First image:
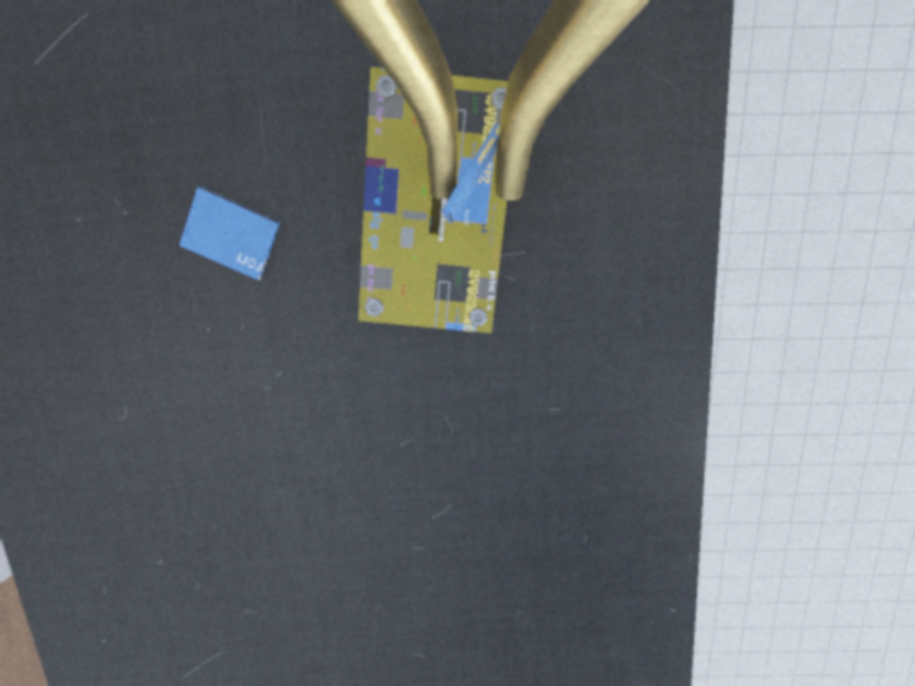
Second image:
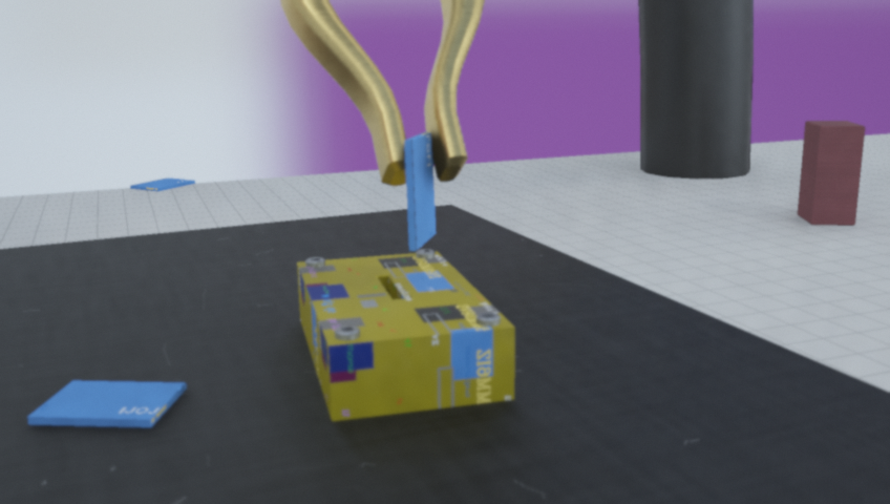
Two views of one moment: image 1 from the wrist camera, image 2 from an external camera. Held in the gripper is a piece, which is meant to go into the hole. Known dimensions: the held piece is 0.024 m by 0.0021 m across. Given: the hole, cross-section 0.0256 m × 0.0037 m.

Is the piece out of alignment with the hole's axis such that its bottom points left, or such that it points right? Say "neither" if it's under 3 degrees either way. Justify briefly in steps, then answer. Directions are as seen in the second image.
Bottom at (423, 242)
30 mm back along its center line: (419, 142)
If it were straight, that would be at (421, 142)
The difference has a component of 2.0 px left
At about 3.41 px/mm, that's 2.0 / 3.41 = 0.6 mm
Its top leans asin(0.6 / 30) = 1° that way, so its bottom points right
So: neither
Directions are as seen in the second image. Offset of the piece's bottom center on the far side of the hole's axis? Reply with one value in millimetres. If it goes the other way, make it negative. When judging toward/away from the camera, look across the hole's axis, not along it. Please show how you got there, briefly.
Bottom at (423, 242), hole at (390, 286)
Gap along the axis ≈ 12.5 mm
Pushed straight in, it lands at (423, 282)
Its miss has a component of 3.6 px away from the camera
Scale that way ≈ 0.93 px/mm
Offset = 3.6 / 0.93 = 3.9 mm
So: 3.9
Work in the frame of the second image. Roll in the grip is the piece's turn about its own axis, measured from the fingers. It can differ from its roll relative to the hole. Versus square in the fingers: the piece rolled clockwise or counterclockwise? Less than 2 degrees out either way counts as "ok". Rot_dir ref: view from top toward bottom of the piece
Clockwise
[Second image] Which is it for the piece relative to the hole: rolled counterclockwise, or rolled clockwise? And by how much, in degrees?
Clockwise, 27 degrees
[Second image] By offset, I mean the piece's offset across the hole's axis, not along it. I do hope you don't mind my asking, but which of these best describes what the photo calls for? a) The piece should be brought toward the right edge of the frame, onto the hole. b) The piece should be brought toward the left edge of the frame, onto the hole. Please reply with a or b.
b
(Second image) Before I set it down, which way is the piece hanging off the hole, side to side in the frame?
Right
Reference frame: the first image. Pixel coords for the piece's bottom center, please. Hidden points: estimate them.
(469, 188)
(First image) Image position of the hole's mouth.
(437, 195)
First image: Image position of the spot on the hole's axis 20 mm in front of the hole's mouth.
(434, 188)
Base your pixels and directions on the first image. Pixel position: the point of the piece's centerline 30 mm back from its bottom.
(471, 171)
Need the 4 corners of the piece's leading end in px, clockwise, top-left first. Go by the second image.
(409, 251), (429, 233), (435, 233), (416, 251)
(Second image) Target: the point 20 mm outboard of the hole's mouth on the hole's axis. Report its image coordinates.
(388, 221)
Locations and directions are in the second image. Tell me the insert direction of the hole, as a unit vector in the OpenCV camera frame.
[0.01, 0.97, 0.25]
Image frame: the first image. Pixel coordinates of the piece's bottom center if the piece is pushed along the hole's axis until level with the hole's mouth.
(468, 192)
